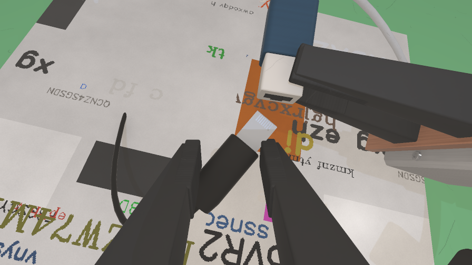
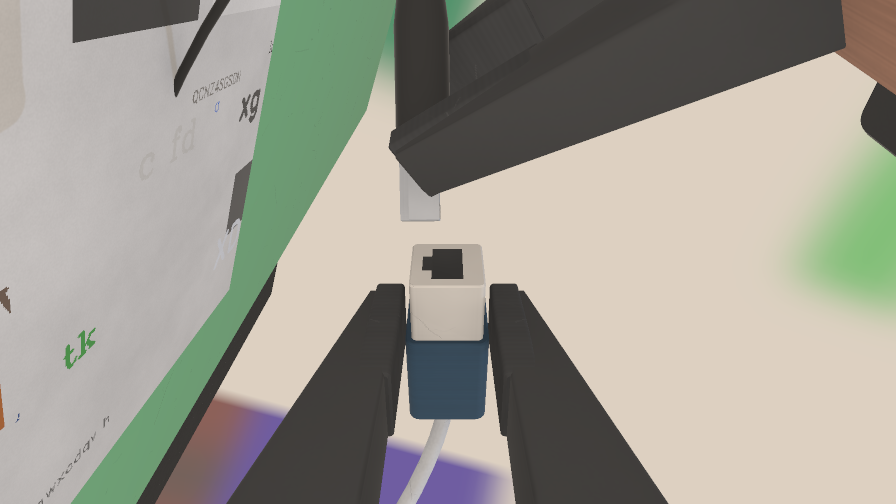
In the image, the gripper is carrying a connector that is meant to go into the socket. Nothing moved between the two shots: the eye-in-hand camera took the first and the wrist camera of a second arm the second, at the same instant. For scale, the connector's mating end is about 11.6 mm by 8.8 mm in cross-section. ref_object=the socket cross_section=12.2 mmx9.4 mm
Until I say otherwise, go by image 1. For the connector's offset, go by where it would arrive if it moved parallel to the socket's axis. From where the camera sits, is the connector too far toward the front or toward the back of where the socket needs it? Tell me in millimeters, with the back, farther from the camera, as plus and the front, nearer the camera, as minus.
+5 mm
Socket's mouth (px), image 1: (277, 97)
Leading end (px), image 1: (266, 119)
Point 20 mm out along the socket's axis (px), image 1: (271, 141)
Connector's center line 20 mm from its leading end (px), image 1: (238, 152)
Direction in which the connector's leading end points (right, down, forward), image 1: [0.65, -0.76, 0.07]
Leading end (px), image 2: (425, 220)
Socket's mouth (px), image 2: (447, 263)
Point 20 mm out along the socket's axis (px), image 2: (447, 185)
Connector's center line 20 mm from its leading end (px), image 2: (423, 132)
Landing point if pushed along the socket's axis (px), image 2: (426, 256)
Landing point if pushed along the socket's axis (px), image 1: (269, 98)
